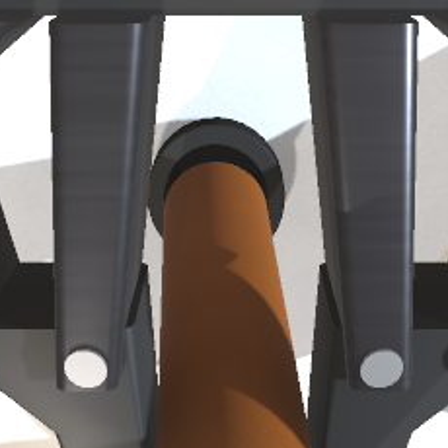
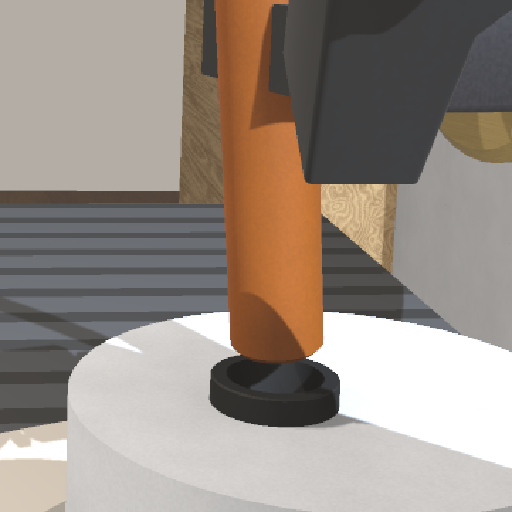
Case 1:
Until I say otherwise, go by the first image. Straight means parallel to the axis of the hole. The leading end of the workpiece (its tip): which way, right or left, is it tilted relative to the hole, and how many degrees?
Left, 4°
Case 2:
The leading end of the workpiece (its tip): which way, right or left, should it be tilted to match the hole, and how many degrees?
Right, 4°
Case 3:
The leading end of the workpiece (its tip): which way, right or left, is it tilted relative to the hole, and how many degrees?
Left, 4°
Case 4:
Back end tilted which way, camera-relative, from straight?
Away from the camera.
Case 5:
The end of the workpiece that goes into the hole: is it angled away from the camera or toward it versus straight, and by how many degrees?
Toward the camera, 7°
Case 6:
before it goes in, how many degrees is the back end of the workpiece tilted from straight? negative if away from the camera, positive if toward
-7°
